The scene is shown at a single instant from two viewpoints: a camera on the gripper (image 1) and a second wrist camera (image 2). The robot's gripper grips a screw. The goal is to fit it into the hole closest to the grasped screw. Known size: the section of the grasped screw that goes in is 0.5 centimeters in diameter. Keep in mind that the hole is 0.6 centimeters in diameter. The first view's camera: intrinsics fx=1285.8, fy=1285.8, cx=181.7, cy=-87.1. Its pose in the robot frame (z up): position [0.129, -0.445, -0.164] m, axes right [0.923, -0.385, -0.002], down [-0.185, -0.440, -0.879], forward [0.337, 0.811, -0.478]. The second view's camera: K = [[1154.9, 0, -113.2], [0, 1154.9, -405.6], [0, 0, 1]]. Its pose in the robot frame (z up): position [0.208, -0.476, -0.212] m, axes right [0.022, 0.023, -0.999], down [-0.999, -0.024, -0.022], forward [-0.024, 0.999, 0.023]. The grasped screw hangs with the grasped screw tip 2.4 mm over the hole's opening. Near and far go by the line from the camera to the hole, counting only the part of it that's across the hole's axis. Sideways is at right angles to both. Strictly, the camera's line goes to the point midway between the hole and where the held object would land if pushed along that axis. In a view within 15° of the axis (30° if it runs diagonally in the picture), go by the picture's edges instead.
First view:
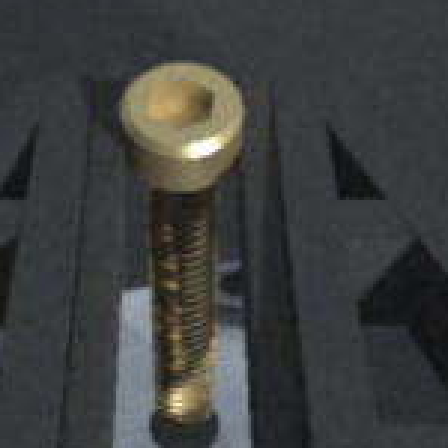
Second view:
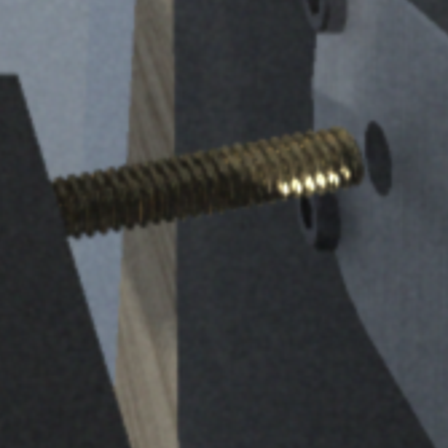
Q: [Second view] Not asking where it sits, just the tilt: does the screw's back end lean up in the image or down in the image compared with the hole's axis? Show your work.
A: Tip at (349, 155)
20 mm back along its center line: (134, 195)
If it were straight, that would be at (119, 148)
The difference has a component of 46.6 px down in the image
At about 13.04 px/mm, that's 46.6 / 13.04 = 3.6 mm
Its back end leans asin(3.6 / 20) = 10° that way, so its tip points up in the image
So: Down
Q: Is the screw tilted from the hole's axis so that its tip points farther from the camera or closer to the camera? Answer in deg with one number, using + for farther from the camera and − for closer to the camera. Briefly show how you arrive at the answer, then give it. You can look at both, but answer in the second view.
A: If it were straight, the screw would be seen about 71° from end-on
It's seen about 63° from end-on
Its back end leans 71 - 63 = 8° closer to the camera, so its tip points farther from the camera
So: 8
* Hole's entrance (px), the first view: (184, 425)
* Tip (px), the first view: (184, 403)
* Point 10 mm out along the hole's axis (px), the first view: (184, 339)
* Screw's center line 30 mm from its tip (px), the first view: (182, 186)
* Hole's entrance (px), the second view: (377, 158)
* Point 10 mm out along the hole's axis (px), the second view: (262, 154)
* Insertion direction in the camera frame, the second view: [1.00, 0.02, -0.02]
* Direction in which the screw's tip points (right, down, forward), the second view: [0.98, -0.08, 0.19]
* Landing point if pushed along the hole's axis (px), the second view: (377, 156)
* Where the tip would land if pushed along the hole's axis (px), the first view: (184, 423)
